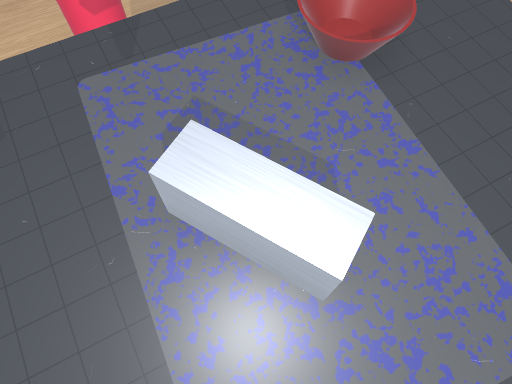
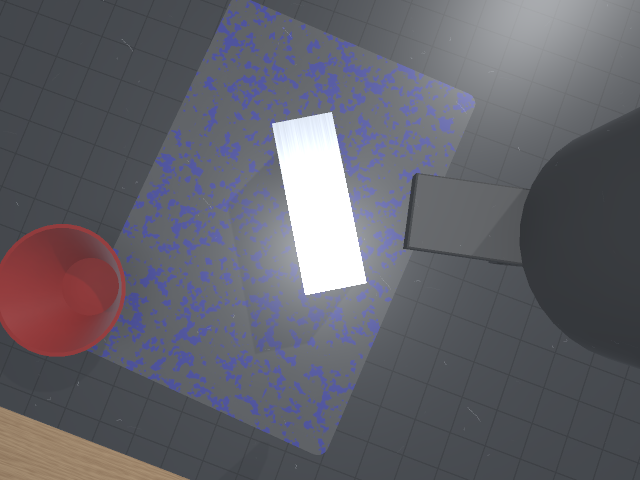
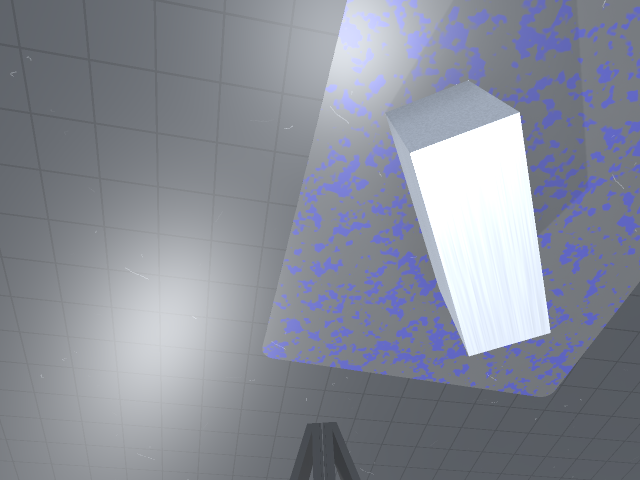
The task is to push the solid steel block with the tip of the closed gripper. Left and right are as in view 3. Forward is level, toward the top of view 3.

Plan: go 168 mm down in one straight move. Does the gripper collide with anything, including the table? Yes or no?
No
